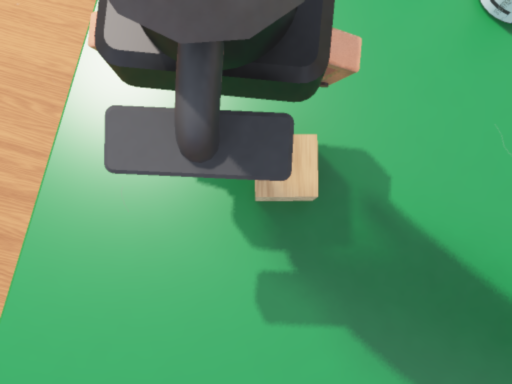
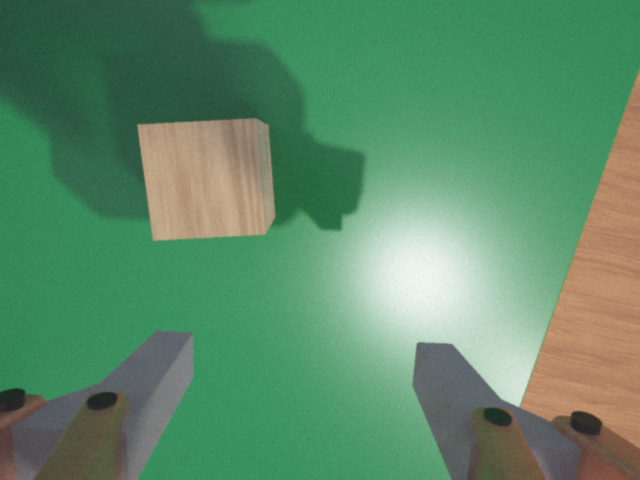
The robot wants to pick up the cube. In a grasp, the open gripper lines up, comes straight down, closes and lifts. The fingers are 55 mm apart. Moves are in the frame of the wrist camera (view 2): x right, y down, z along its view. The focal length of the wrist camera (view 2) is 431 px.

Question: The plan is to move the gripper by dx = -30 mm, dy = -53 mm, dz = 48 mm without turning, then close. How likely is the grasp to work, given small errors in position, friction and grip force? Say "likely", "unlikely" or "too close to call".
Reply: likely

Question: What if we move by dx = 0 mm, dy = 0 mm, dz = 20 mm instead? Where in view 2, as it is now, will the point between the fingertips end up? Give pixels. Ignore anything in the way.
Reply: [306, 341]

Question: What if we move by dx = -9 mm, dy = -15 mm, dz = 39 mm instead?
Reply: [281, 285]
